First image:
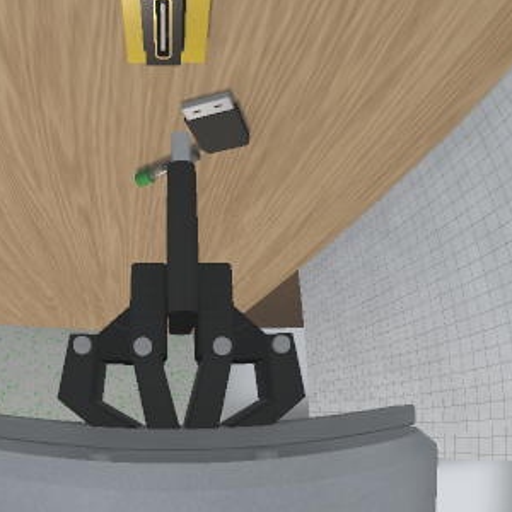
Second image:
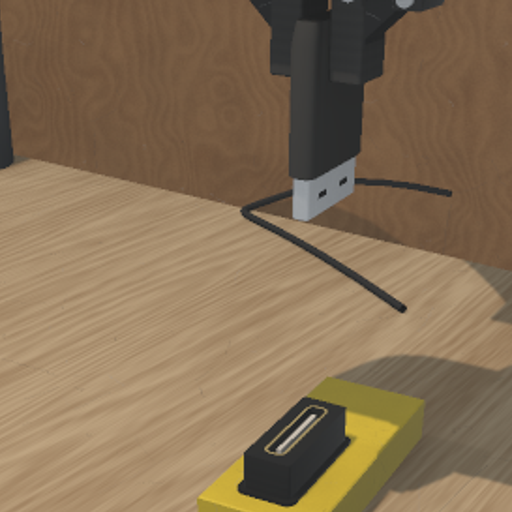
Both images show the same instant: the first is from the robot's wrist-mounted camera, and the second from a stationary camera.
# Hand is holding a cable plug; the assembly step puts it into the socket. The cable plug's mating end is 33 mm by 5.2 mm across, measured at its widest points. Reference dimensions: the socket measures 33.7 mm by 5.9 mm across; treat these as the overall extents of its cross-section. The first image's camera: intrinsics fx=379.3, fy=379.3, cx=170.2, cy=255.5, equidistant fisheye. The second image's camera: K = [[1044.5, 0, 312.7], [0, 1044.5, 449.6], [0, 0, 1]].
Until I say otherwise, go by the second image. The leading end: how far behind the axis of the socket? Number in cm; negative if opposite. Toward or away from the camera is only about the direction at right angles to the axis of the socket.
-0.2
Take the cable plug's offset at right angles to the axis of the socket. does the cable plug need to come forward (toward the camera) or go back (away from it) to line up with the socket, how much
back, 2 mm
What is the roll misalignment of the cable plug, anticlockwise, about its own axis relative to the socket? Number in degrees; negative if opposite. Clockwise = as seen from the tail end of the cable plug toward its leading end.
0
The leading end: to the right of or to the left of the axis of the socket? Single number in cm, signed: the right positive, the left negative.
+0.6
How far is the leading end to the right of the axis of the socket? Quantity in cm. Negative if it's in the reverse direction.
+0.6
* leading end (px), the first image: (179, 163)
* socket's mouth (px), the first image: (162, 29)
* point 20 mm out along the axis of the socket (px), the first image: (162, 55)
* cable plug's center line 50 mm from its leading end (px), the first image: (181, 319)
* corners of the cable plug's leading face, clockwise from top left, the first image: (171, 130), (189, 130), (185, 190), (171, 190)
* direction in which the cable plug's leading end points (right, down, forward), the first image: [0.00, -0.93, 0.37]
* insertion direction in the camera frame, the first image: [0.00, -0.93, 0.37]
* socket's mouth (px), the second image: (297, 429)
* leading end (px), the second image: (324, 204)
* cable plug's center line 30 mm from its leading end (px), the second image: (328, 97)
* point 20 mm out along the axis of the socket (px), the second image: (298, 374)
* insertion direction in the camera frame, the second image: [-0.03, 0.86, 0.51]
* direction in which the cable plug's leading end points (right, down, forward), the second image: [-0.03, 0.86, 0.51]
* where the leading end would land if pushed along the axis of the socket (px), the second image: (314, 433)
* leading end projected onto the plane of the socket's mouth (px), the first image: (177, 28)
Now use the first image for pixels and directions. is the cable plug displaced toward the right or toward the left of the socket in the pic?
toward the right
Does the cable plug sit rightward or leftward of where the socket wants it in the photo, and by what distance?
Rightward, 6 mm
